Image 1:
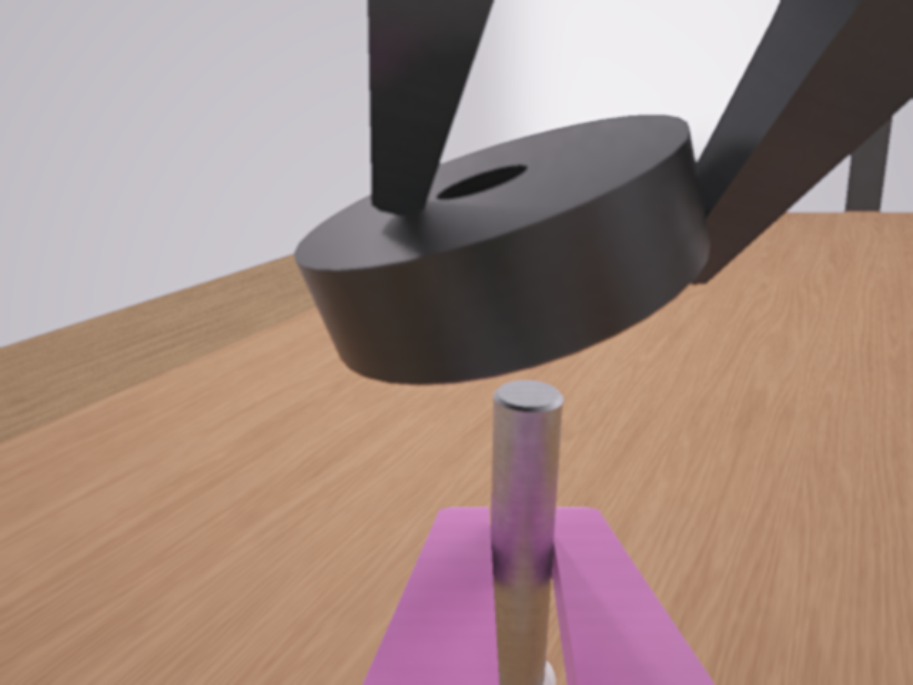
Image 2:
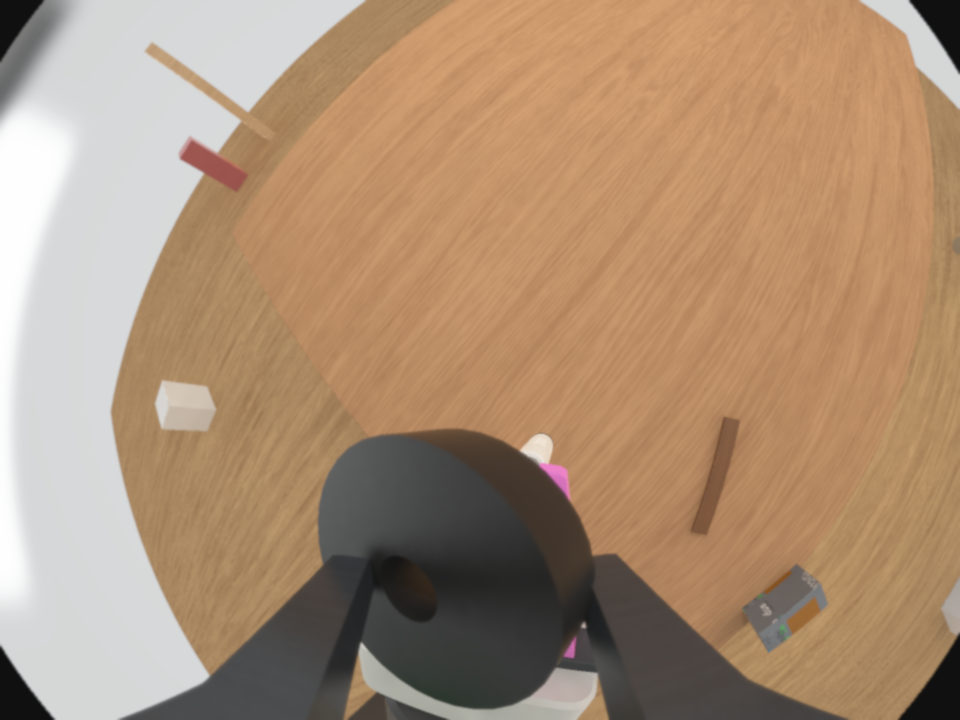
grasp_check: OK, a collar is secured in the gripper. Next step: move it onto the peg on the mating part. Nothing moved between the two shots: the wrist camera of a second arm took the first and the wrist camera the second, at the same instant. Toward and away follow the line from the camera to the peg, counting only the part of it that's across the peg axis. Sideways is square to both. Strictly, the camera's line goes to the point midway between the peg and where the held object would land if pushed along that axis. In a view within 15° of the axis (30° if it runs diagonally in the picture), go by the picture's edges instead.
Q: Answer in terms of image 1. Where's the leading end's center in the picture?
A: (512, 283)
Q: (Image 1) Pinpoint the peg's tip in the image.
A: (528, 392)
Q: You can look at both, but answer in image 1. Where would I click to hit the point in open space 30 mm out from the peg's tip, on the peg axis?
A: (538, 152)
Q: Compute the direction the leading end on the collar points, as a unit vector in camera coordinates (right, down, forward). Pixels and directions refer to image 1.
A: [0.31, 0.86, 0.41]
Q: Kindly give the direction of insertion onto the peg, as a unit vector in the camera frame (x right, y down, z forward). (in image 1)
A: [0.00, 0.94, 0.35]
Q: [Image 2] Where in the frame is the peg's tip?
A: (500, 515)
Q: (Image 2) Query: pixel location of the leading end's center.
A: (460, 559)
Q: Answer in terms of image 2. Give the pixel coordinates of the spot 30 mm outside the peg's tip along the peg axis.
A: (452, 589)
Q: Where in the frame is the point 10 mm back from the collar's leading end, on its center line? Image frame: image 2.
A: (418, 583)
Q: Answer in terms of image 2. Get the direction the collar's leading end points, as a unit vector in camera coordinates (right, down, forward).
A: [0.55, 0.10, 0.83]
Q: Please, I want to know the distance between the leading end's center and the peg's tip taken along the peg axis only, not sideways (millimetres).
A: 15.6 mm
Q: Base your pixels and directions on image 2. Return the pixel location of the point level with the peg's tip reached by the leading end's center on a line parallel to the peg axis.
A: (483, 527)
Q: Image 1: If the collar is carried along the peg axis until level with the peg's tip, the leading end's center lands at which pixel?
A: (508, 404)
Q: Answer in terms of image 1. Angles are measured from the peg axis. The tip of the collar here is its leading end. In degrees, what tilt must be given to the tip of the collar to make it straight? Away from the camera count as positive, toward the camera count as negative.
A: -7°
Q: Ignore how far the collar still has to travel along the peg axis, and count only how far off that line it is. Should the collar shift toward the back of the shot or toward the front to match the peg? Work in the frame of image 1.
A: Toward the back
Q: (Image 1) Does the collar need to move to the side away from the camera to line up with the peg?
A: Yes
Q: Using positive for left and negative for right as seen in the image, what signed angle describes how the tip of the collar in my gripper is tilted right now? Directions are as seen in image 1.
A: -18°
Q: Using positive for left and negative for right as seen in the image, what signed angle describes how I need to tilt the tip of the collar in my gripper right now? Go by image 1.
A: 18°
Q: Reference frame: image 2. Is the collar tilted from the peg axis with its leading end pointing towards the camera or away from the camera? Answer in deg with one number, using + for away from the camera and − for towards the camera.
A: -11
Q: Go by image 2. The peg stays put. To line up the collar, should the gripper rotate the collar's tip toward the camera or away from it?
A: Rotate the tip 11° away from the camera.
